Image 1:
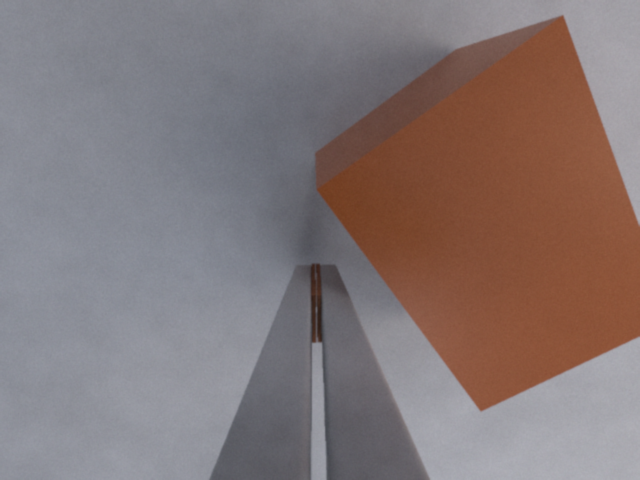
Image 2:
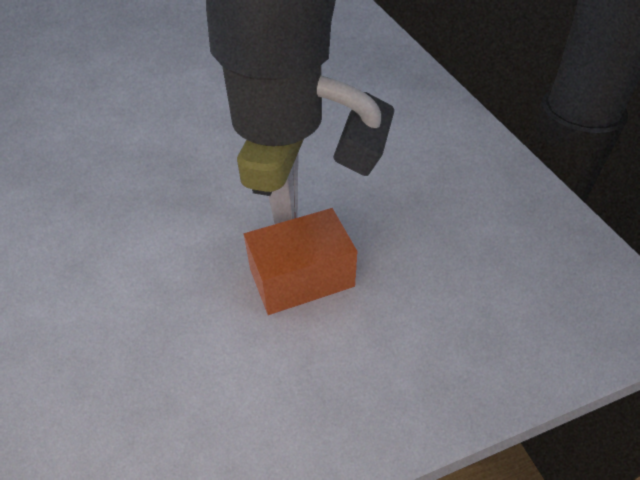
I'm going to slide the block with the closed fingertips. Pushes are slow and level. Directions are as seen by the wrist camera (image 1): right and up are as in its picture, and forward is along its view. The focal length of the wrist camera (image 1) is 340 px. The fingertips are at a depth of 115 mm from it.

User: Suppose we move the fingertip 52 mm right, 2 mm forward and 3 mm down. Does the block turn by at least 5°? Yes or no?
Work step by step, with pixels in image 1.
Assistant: The push goes from [316, 285] to [465, 292].
In image 1, it goes mostly right.
The center of mass is at [467, 224]. Projected to the push's height, it's at [454, 213].
The push's line passes below the center of mass.
Pushing right, below the center of mass, turns it counterclockwise.
Answer: Yes
